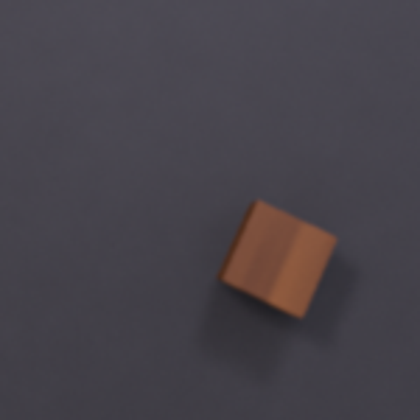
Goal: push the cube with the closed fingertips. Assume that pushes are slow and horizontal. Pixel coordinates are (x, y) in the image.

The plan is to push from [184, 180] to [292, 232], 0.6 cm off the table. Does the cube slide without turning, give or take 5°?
No.

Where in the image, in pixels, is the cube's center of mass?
[274, 258]

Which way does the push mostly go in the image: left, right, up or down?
right
